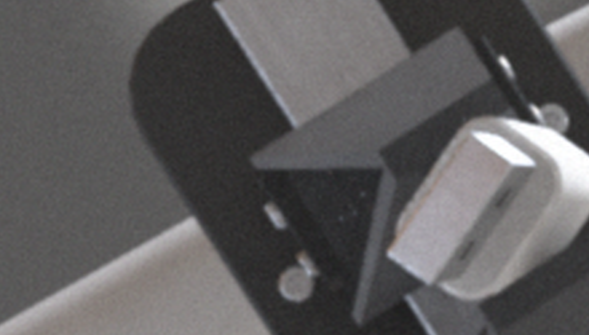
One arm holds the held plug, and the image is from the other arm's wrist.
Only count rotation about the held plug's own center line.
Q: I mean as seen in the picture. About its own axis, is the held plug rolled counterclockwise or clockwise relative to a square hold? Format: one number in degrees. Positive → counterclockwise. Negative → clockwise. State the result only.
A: 21.4
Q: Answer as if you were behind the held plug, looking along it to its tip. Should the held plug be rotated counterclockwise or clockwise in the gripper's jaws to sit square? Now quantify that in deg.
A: Counterclockwise, 21.4°
